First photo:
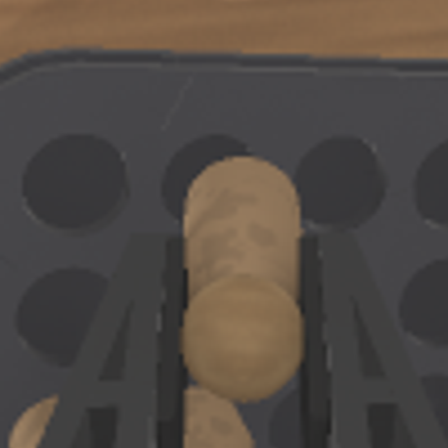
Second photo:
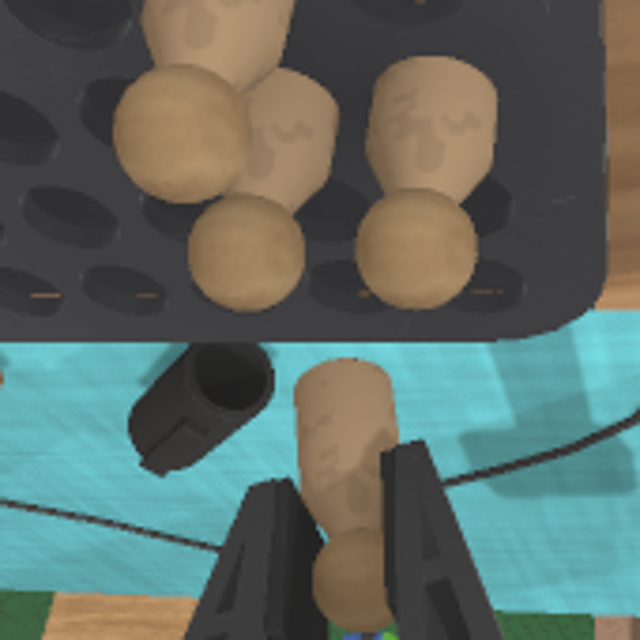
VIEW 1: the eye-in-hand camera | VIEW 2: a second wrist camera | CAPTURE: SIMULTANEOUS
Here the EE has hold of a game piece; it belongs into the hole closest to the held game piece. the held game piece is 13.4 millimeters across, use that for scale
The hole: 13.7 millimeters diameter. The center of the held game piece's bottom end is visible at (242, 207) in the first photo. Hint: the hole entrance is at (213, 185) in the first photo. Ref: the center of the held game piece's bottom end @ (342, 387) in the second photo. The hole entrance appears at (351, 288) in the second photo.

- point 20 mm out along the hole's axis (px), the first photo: (256, 237)
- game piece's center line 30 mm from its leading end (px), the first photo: (242, 344)
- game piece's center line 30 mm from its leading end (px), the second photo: (363, 589)
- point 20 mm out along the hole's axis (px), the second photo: (330, 414)
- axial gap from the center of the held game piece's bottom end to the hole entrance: 0.015 m
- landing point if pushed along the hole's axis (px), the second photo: (357, 295)
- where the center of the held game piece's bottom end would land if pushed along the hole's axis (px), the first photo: (211, 171)
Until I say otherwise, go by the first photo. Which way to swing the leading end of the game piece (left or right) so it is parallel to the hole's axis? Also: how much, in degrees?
left, 16°
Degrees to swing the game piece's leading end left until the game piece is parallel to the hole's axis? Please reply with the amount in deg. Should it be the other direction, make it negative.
+16
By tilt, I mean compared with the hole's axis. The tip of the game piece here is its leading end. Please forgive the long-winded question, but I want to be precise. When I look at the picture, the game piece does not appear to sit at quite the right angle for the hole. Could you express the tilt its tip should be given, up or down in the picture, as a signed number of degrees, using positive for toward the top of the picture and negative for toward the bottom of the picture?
-6°
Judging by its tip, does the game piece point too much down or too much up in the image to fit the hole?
up
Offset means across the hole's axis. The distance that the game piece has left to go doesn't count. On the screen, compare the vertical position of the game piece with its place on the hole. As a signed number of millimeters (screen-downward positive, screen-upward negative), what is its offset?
-2 mm
